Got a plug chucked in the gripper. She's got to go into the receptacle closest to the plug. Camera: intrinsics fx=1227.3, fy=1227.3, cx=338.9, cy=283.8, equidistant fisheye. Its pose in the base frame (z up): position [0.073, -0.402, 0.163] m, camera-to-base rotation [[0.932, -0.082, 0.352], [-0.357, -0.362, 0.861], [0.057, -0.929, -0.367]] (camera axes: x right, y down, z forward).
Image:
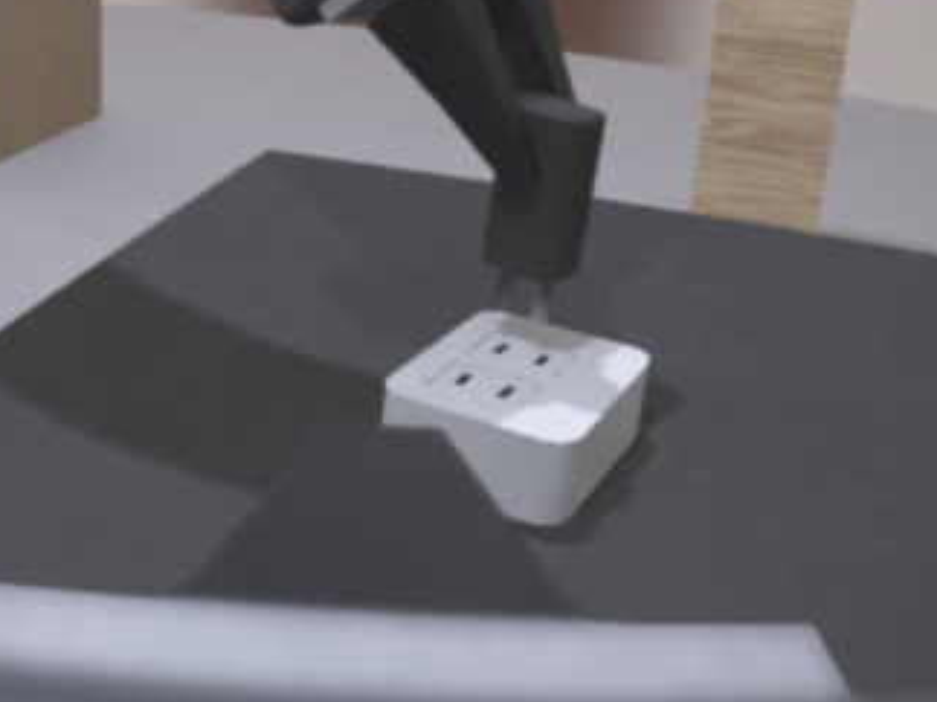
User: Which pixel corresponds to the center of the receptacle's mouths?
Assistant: (521, 354)
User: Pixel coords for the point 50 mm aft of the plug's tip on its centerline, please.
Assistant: (549, 146)
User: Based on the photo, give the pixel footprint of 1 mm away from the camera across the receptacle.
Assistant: 1.4
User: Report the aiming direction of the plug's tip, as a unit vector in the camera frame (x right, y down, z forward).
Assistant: [-0.11, 0.92, 0.37]
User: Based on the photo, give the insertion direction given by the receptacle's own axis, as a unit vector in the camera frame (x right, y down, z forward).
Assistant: [-0.06, 0.93, 0.37]
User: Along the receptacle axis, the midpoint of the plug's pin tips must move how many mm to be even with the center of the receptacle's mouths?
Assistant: 10 mm
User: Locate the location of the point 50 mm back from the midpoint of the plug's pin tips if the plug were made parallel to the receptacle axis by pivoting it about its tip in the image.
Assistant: (539, 145)
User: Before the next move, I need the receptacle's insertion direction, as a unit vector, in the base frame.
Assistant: [0.00, 0.00, -1.00]
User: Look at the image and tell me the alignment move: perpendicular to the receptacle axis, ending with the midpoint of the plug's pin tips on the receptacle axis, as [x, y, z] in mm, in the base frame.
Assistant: [-0.8, -4.7, 0.0]
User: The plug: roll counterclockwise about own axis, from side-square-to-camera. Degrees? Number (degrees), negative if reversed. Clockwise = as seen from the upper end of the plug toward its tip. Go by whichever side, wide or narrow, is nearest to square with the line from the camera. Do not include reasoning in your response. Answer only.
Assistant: -28
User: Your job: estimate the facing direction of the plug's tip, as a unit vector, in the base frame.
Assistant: [-0.05, 0.03, -1.00]
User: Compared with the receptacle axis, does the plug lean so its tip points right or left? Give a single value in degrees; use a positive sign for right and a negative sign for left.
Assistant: -3
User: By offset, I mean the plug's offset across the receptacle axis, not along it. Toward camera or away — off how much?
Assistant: 4 mm away from the camera.
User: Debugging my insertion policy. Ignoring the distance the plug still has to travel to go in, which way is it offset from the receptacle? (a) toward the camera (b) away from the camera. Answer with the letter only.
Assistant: b
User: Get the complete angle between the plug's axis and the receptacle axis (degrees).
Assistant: 3 degrees
